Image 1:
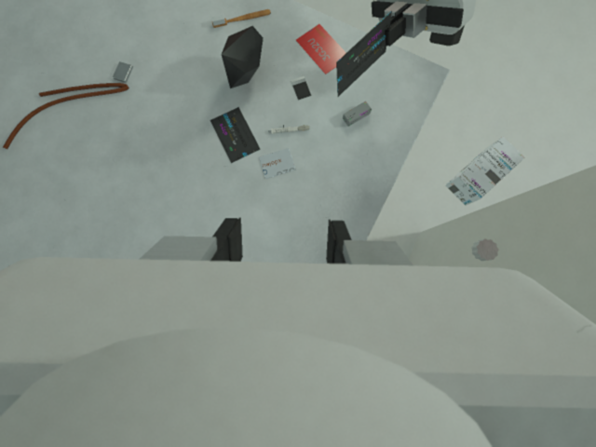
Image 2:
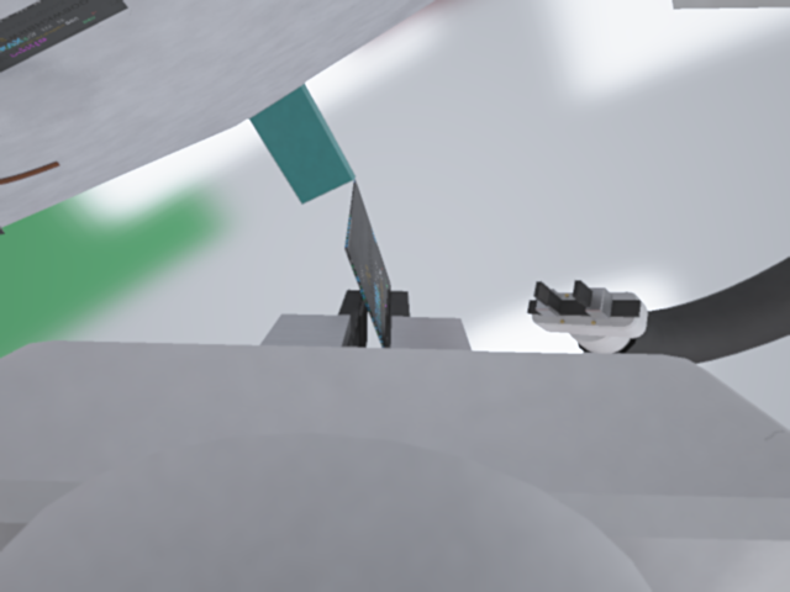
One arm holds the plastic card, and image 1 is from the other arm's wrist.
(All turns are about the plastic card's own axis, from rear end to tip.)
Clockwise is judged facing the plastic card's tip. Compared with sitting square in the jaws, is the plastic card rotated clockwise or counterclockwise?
Clockwise
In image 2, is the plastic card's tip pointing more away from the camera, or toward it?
Away
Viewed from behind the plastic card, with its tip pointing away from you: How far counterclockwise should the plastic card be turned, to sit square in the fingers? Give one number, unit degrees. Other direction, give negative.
-18
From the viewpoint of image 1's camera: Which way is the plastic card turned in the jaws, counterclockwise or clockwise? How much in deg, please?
Clockwise, 18 deg
